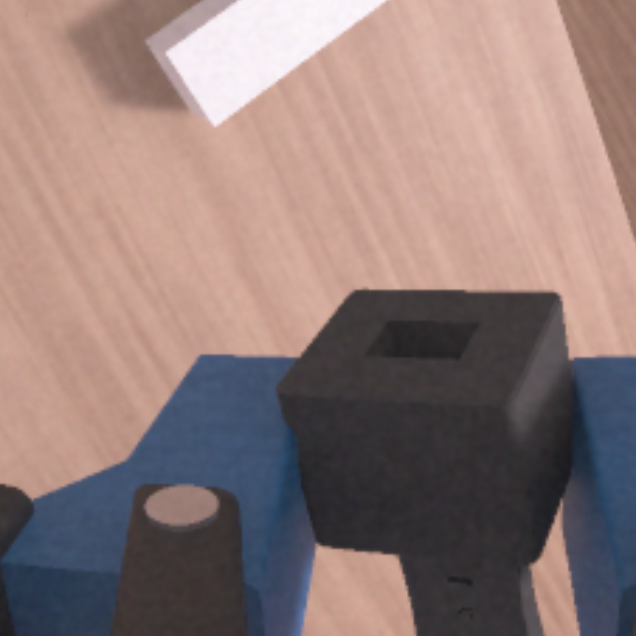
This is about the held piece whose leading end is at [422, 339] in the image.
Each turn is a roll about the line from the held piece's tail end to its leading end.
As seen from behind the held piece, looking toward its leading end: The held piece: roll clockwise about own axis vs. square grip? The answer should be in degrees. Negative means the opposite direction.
-17.9
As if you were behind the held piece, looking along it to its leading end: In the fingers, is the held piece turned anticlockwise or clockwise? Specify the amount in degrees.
17.9° anticlockwise
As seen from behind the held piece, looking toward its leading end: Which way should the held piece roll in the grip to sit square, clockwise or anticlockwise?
Clockwise
